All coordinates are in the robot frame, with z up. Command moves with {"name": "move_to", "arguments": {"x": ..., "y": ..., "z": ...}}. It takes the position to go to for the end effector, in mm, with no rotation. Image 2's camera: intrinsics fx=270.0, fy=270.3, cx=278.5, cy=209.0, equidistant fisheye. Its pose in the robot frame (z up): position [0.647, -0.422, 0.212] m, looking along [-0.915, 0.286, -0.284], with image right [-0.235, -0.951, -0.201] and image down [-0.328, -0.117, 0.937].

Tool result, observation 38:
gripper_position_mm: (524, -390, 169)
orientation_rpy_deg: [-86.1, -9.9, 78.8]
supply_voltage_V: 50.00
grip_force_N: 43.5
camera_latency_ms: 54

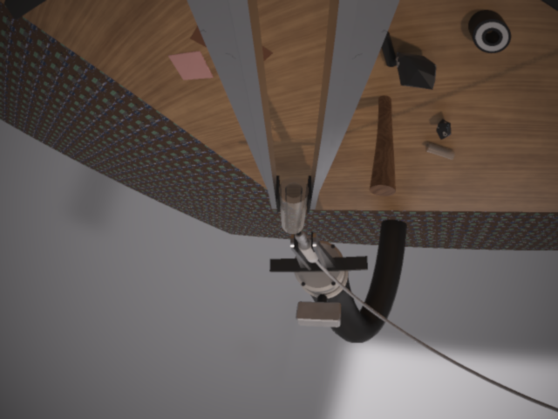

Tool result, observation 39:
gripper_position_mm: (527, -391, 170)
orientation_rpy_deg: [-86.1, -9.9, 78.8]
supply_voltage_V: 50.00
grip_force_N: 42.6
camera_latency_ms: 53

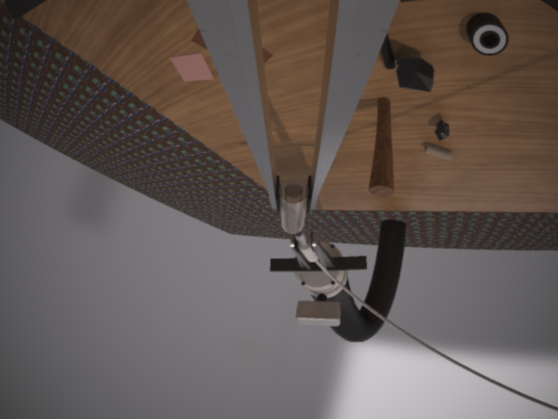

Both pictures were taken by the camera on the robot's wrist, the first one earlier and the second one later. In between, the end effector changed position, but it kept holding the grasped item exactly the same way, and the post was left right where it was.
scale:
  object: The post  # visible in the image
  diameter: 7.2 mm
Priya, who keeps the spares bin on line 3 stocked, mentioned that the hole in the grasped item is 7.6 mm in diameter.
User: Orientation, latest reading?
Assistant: [-86.1, -9.9, 78.8]
